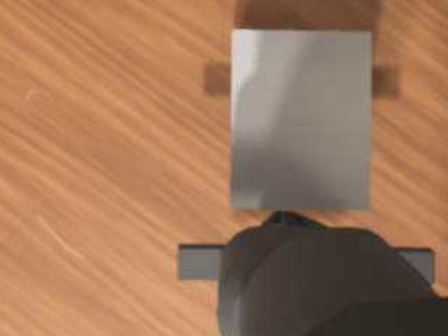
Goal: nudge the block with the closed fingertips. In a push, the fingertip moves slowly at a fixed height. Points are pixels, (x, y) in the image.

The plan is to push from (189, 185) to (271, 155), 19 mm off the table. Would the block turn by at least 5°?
Yes.
